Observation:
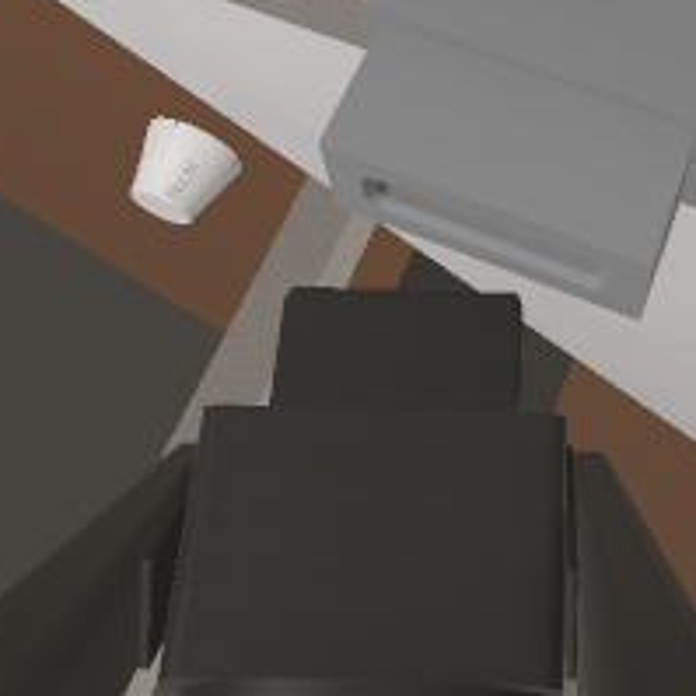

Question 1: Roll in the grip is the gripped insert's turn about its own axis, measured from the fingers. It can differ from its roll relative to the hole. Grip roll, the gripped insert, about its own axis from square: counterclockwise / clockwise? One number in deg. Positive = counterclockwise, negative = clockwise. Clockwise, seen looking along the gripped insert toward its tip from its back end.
0
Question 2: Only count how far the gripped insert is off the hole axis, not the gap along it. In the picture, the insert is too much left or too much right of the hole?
Too much left
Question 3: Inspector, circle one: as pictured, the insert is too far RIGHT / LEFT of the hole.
Left
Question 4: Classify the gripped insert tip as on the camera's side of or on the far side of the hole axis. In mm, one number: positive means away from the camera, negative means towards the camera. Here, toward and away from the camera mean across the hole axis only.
3.6
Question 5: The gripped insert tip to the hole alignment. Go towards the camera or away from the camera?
Towards
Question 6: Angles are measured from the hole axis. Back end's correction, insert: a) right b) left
b
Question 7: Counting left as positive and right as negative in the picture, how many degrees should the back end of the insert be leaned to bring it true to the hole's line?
19°
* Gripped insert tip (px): x=405, y=297
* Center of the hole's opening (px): x=482, y=234
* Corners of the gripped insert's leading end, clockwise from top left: x=290, y=286, x=517, y=292, x=517, y=308, x=296, y=302
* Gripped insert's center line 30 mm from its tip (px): x=375, y=650
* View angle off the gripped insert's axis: 71°
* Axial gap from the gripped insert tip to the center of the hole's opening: 7.7 mm
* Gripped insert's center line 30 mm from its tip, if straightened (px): x=259, y=624
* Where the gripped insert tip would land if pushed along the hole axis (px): x=437, y=226
